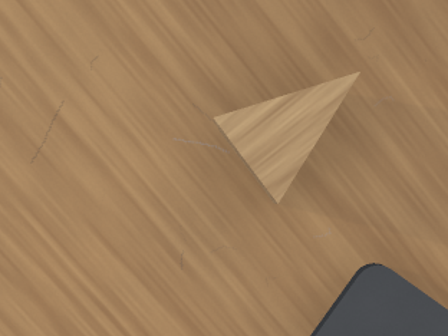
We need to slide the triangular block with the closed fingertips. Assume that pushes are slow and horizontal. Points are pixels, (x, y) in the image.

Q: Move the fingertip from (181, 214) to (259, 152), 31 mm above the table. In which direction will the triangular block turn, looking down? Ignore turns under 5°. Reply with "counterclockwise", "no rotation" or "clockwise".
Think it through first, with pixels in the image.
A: In the image, it goes mostly right.
The center of mass is at (281, 137).
The push's line passes through the center of mass.
Pushing right, through the center of mass, slides it with almost no turn.
Answer: no rotation
